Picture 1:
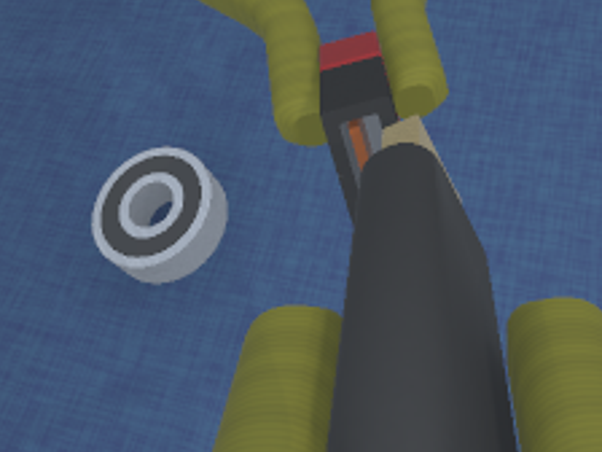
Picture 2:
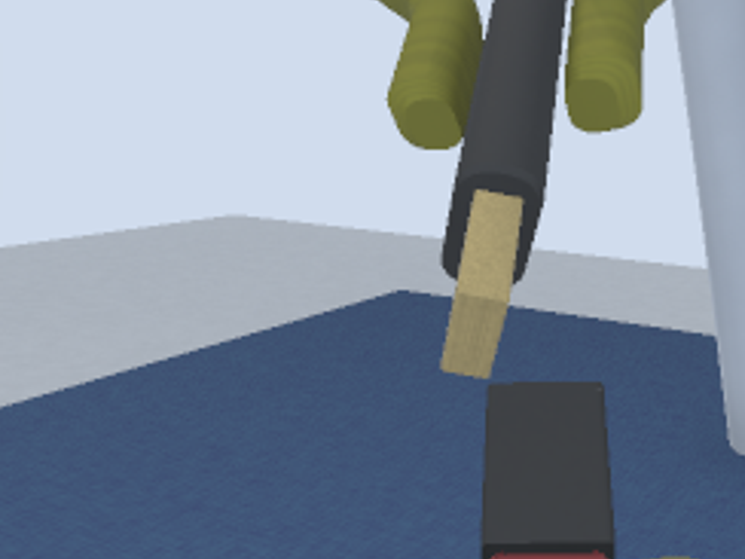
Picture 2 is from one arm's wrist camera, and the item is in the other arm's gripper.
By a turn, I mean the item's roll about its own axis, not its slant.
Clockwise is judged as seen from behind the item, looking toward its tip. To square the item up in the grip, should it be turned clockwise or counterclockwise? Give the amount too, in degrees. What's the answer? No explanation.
23 deg clockwise
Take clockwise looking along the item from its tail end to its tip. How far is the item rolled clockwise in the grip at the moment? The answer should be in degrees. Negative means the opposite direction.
-23
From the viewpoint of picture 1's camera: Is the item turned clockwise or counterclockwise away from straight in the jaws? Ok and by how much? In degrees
23 deg counterclockwise
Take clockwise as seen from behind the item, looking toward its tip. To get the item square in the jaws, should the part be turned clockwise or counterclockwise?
clockwise
